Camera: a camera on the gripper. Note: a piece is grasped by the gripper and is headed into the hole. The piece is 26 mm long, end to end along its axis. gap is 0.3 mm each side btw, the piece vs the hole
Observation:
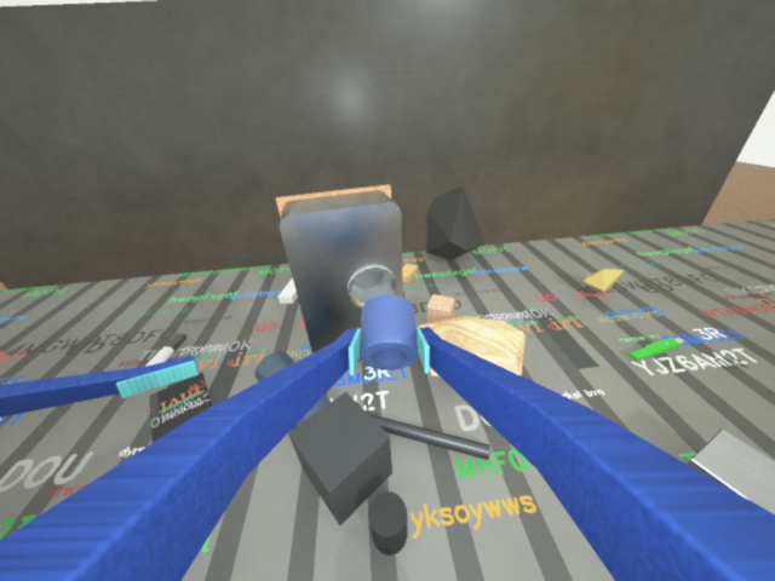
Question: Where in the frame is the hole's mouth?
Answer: (373, 289)
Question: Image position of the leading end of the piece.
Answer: (387, 311)
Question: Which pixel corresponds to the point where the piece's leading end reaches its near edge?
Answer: (379, 295)
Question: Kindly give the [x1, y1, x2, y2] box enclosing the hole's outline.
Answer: [353, 271, 392, 305]
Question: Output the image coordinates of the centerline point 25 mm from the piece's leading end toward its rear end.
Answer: (389, 354)
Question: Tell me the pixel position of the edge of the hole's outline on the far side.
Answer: (379, 303)
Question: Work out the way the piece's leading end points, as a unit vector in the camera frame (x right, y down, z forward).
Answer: [-0.02, -0.74, 0.67]
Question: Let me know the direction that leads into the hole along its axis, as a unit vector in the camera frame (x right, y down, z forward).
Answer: [-0.24, -0.52, 0.82]
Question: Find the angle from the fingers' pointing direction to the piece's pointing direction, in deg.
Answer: 43°
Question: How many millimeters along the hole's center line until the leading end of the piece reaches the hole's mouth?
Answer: 50.6 mm
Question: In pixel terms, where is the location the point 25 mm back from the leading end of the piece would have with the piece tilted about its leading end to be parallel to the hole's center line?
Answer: (401, 344)
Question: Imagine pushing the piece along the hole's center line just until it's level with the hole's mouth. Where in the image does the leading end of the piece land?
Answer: (368, 266)
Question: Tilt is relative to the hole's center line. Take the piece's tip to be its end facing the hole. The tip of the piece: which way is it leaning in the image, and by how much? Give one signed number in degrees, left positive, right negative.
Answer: -17°
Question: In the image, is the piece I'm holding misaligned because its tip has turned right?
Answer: Yes
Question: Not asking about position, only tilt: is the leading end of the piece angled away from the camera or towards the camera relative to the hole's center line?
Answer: Towards
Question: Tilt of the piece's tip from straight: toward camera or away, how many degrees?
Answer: Toward, 11°
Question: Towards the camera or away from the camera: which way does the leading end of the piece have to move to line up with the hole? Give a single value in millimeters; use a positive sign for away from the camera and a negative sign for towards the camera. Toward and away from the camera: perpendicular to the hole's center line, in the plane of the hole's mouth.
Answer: 17.4
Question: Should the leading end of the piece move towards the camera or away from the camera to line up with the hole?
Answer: Away
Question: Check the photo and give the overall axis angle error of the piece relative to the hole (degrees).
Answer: 20°
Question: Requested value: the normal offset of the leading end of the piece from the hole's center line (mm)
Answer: 17.6 mm
